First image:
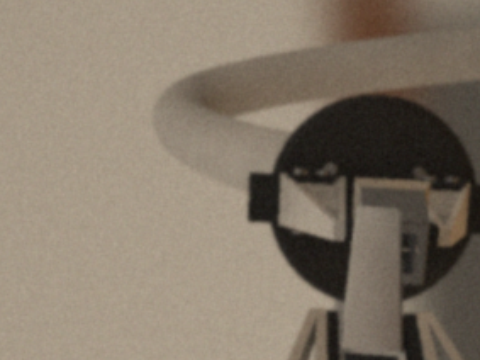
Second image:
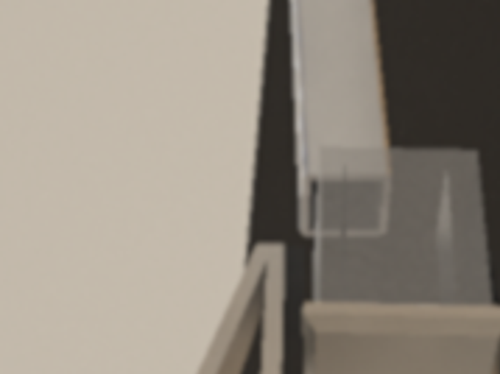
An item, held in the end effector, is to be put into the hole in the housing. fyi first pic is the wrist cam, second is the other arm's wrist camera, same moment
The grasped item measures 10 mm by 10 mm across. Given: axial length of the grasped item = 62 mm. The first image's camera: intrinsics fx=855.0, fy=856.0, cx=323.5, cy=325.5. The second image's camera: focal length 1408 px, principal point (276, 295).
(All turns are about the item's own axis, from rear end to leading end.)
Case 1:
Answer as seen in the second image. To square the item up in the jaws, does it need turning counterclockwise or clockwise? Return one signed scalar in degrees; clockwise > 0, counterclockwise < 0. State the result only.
0
